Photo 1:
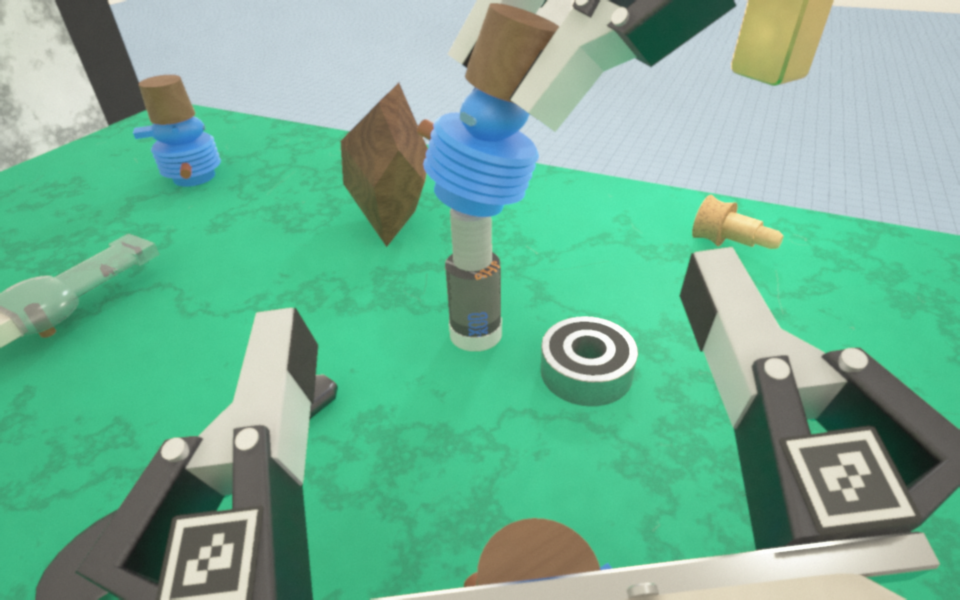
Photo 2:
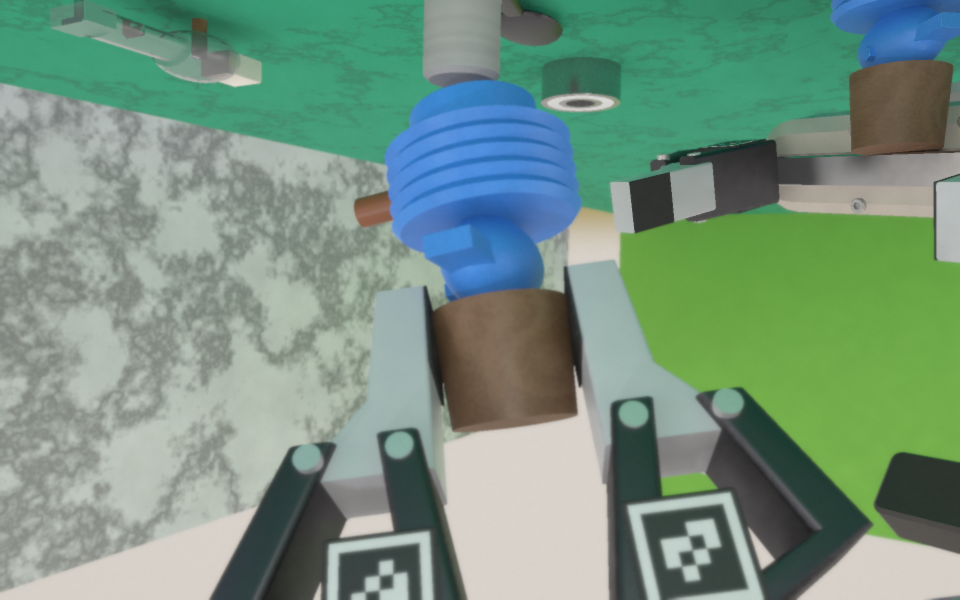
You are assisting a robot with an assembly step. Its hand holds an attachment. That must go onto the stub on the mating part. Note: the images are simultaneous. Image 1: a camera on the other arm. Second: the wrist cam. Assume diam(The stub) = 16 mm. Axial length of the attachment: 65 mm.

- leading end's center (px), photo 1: (468, 198)
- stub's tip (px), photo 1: (470, 208)
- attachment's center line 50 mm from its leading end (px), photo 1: (510, 65)
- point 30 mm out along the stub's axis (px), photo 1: (467, 134)
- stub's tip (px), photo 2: (461, 81)
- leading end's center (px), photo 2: (472, 113)
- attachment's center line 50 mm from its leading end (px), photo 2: (504, 344)
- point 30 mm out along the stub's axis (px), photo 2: (458, 225)
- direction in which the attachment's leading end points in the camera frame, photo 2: [-0.13, -0.96, 0.24]
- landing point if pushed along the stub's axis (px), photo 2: (473, 84)
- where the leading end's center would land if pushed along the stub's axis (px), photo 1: (469, 212)
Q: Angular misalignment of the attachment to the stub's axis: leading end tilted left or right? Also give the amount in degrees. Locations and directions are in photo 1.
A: left, 18 degrees
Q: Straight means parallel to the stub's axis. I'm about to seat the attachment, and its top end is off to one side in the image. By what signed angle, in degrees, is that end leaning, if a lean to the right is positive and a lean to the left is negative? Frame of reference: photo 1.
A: 18°
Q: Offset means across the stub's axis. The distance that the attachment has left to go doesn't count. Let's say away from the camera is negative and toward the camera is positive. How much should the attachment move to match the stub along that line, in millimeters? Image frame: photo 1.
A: -3.3 mm
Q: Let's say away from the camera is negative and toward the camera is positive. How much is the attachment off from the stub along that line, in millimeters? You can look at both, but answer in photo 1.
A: +3.3 mm
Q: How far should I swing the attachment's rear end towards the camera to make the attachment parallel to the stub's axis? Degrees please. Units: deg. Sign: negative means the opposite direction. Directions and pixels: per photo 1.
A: 1
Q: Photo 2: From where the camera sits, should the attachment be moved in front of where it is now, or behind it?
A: in front
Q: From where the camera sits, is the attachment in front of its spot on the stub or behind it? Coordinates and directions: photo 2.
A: behind
